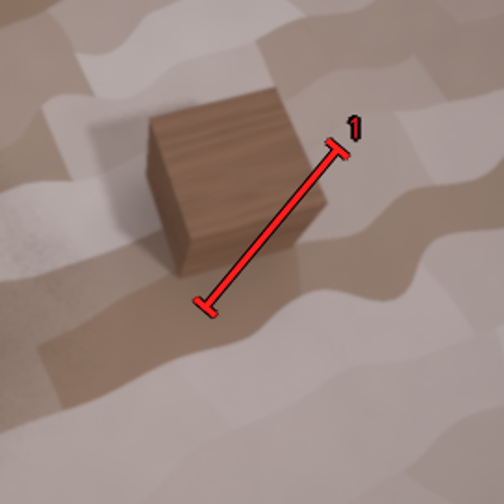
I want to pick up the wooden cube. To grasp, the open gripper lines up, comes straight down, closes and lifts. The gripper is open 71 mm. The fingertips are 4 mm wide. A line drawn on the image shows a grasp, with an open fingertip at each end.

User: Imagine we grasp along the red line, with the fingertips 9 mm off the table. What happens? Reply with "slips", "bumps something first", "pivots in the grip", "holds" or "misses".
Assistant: slips
